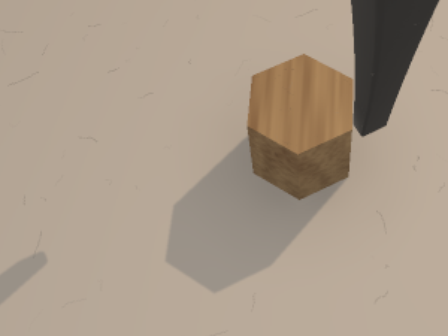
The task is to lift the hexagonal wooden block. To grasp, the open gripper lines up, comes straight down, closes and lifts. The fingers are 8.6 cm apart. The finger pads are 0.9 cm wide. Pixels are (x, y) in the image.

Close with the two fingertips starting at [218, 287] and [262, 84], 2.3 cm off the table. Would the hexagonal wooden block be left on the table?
Yes.
